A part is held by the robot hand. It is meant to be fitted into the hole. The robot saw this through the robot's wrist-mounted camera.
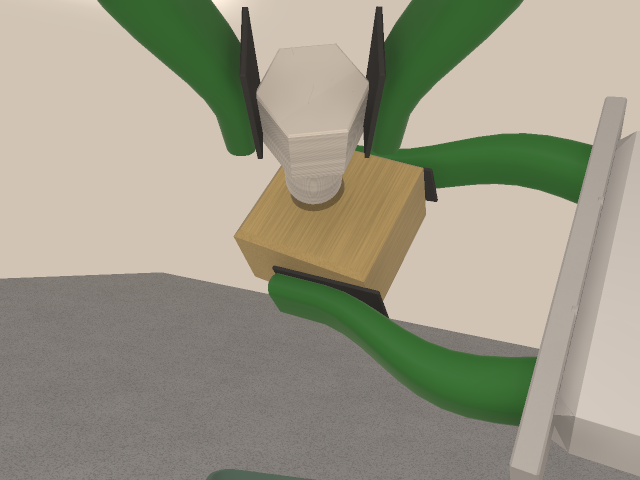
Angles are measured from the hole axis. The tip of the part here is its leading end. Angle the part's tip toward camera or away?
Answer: toward
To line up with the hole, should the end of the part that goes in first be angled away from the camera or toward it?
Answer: toward
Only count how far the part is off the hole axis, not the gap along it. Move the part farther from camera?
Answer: Yes
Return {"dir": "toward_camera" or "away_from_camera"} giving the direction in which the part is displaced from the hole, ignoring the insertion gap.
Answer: {"dir": "toward_camera"}
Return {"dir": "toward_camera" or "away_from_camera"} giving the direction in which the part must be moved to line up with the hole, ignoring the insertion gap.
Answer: {"dir": "away_from_camera"}
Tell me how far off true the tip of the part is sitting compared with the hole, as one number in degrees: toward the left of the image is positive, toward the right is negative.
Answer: 6°
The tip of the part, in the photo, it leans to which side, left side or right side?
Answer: left
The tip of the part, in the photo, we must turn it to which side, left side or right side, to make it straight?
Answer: right
